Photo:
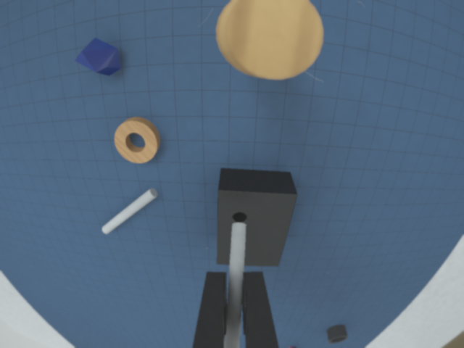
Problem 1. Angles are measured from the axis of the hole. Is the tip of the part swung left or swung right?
It's swung right.
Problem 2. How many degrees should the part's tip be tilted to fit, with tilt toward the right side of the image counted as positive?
-3°
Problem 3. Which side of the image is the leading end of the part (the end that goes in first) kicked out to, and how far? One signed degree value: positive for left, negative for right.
-3°
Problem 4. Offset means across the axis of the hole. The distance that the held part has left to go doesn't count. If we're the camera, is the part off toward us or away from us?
toward us
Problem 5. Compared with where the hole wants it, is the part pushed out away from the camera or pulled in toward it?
Pulled in
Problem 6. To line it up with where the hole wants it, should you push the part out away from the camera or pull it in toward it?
Push out
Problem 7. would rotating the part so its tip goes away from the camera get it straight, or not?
yes
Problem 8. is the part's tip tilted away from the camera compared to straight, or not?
no
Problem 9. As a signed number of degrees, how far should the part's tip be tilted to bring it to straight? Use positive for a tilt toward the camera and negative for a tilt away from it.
-30°
